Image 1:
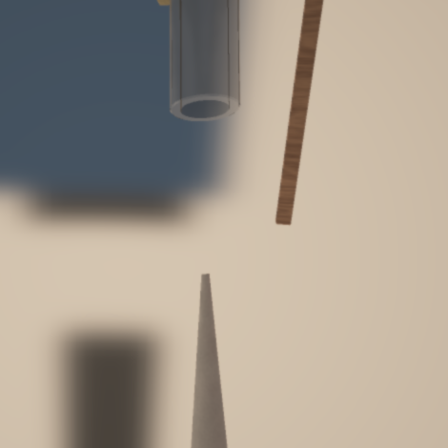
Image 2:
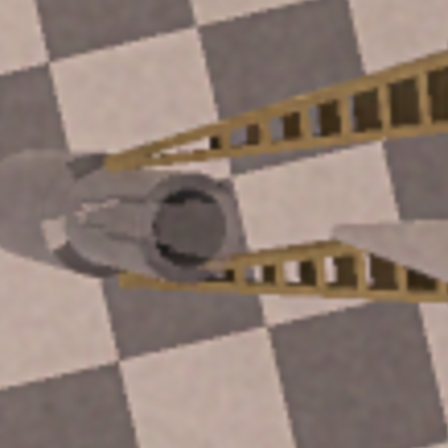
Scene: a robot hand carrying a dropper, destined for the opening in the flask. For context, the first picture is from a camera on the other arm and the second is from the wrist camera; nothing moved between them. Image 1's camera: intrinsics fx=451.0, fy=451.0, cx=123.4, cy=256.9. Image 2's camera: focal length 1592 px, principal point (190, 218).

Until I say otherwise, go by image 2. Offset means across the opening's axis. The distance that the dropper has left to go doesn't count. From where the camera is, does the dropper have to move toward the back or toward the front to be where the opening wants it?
front

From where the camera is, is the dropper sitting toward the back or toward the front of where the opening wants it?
back

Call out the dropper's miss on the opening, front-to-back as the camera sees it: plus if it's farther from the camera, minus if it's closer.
+7.0 mm

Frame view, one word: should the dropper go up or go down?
down

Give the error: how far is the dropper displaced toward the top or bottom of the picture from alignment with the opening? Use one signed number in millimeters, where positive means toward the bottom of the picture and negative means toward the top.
-2.4 mm
